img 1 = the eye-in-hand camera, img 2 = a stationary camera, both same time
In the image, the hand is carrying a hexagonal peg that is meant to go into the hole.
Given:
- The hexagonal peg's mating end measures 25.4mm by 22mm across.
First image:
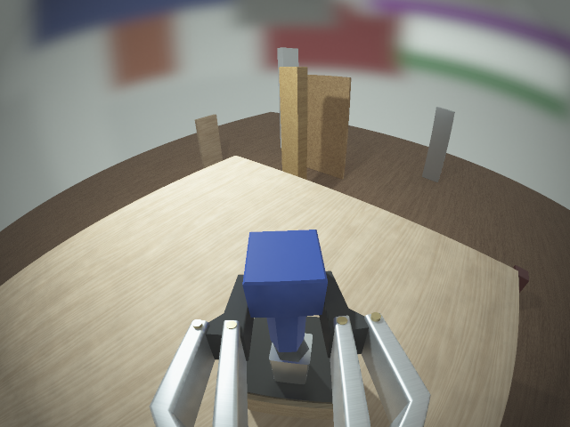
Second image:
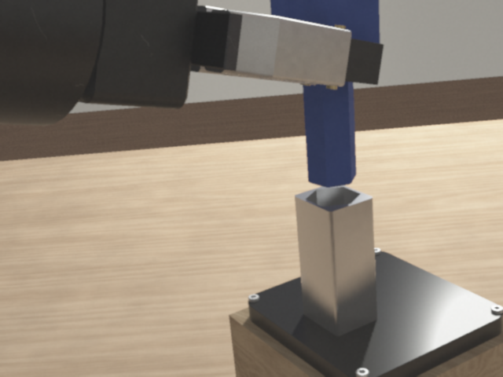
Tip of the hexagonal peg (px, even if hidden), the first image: (287,339)
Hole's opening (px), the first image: (291,347)
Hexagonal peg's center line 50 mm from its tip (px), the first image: (285,305)
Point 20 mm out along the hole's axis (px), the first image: (291,336)
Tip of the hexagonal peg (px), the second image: (332,180)
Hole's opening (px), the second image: (332,196)
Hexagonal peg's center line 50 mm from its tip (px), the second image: (328,82)
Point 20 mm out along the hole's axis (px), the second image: (330,158)
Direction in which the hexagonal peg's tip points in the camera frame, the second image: [0.08, 0.94, 0.34]
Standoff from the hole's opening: 7 mm
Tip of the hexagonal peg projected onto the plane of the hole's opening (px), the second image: (333,193)
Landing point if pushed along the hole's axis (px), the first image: (287,343)

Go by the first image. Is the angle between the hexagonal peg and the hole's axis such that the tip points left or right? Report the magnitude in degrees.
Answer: 0 degrees

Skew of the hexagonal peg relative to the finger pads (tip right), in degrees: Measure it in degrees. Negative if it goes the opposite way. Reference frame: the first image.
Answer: 0

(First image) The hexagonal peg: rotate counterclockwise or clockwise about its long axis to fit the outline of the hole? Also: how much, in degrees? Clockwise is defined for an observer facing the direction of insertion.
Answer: Clockwise, 10 degrees

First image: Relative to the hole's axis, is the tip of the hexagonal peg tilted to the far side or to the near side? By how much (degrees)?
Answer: Near side, 1 degree

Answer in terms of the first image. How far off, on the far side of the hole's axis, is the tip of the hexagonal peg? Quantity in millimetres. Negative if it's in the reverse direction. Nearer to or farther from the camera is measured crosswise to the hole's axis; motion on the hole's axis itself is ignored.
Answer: +3

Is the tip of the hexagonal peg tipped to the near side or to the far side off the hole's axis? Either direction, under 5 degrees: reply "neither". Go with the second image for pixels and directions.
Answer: neither

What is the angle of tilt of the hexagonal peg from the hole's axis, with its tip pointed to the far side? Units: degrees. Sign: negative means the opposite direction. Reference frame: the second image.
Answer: -1
